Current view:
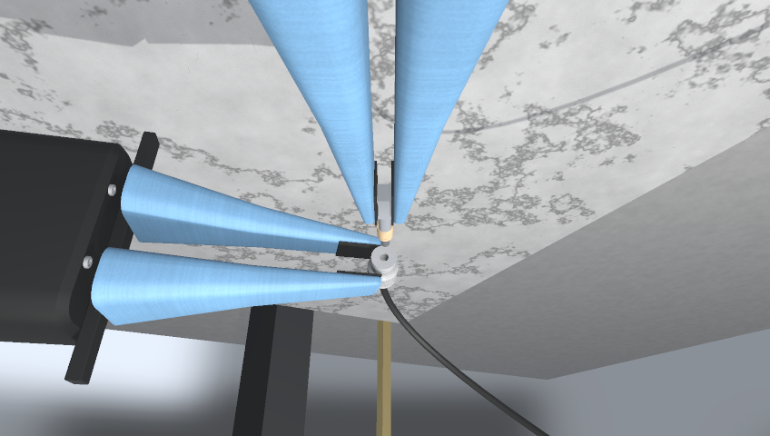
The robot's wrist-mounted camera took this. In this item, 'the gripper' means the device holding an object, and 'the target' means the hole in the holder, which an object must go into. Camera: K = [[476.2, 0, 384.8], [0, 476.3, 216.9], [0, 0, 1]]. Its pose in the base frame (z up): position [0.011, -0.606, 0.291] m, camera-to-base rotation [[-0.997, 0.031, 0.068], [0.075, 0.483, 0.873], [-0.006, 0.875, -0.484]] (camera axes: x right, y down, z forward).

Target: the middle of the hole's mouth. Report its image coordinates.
(383, 257)
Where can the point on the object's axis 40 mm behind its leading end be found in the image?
(384, 196)
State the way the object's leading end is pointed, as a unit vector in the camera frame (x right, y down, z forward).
[0.01, 0.50, 0.87]
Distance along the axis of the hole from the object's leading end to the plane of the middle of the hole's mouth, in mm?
7 mm
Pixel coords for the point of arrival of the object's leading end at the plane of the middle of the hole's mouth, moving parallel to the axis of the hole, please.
(384, 250)
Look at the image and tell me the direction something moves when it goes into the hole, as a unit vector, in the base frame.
[0.12, 0.99, -0.01]
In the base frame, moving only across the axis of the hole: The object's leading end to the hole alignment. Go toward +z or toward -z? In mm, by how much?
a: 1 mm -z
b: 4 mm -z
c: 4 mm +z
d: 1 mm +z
c
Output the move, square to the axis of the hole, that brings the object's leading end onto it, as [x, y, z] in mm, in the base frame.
[0.3, 0.0, 3.7]
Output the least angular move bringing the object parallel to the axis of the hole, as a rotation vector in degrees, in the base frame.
[-2, 0, -3]
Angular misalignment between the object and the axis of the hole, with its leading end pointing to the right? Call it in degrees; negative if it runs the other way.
3
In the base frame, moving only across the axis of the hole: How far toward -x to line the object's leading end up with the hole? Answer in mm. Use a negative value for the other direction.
0
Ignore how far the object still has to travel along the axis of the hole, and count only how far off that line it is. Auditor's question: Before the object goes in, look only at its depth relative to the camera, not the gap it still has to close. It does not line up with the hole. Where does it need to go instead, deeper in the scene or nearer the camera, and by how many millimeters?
Nearer the camera, 4 mm
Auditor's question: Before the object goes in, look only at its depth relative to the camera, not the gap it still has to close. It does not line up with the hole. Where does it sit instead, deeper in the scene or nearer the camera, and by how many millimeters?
Deeper in the scene, 4 mm
